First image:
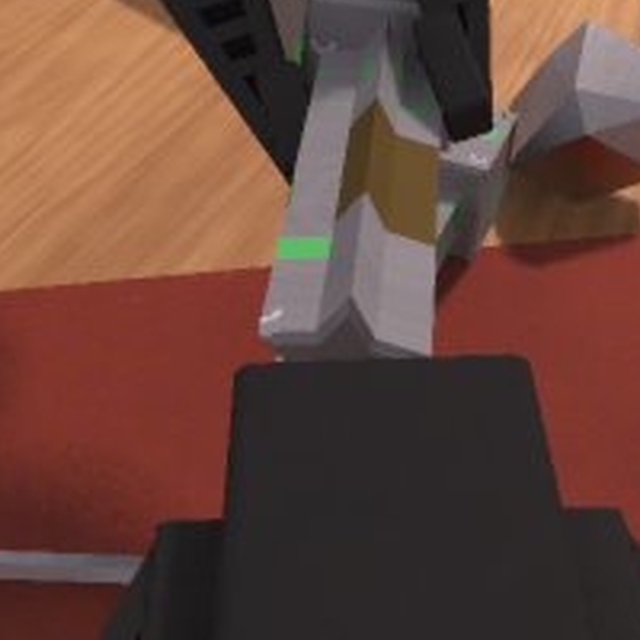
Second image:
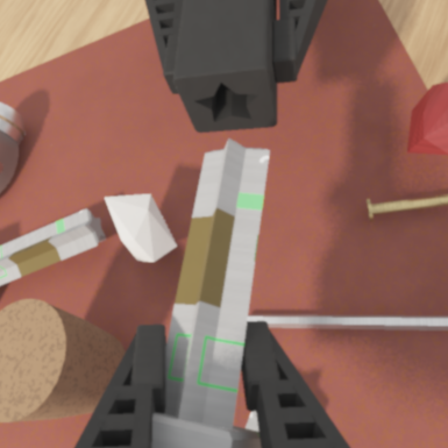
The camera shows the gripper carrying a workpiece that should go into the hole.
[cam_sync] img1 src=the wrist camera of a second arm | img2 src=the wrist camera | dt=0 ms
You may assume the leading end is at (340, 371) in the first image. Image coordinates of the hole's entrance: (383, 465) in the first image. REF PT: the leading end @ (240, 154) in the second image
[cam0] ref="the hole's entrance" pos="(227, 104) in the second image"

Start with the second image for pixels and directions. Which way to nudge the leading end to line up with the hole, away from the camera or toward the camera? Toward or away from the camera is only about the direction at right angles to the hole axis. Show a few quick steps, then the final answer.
The second image: leading end at (240, 154), hole at (227, 104)
The first image: leading end at (340, 371), hole at (383, 465)
Let g be the gap along the axis, d the offset away from the second image's camera, and s the offset to the right in the second image
s ≈ 3.8 mm
In the second image it looks 12.3 mm out along the axis: 0.79 g + 0.61 d - 0.01 s = 12.3
In the first image it looks 9.1 mm out along the axis: 0.72 g - 0.68 d - 0.12 s = 9.1
Solving: g = 14.6 mm, d = 1.4 mm
=> Toward
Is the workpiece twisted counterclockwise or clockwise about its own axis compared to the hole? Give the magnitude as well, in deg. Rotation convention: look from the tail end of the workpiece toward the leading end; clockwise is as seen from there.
Counterclockwise, 7°
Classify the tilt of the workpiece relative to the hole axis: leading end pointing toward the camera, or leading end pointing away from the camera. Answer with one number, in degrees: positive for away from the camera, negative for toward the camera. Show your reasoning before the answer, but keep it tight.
If it were straight, the workpiece would be seen about 59° from end-on
It's seen about 60° from end-on
Its tail end leans 60 - 59 = 1° away from the camera, so its leading end points toward the camera
=> -1
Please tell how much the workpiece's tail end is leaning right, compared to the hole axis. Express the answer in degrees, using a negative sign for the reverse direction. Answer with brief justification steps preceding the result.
Leading end at (240, 154)
50 mm back along its center line: (205, 362)
If it were straight, that would be at (231, 365)
The difference has a component of 25.8 px left
At about 4.87 px/mm, that's 25.8 / 4.87 = 5.3 mm
Its tail end leans asin(5.3 / 50) = 6° that way, so its leading end points right
=> -6
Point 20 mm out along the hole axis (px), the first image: (373, 317)
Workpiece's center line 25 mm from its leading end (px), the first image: (360, 224)
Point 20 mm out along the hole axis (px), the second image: (224, 170)
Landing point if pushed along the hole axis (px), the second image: (242, 108)
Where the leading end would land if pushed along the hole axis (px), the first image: (344, 484)
